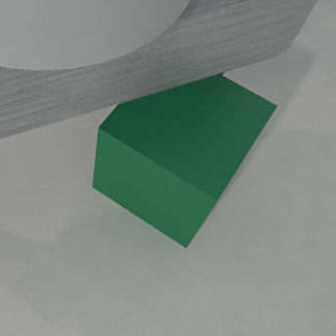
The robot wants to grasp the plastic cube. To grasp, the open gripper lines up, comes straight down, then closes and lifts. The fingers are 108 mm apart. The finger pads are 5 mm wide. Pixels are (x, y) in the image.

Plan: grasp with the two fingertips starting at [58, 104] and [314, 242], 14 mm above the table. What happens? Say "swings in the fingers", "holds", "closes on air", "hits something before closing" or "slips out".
holds
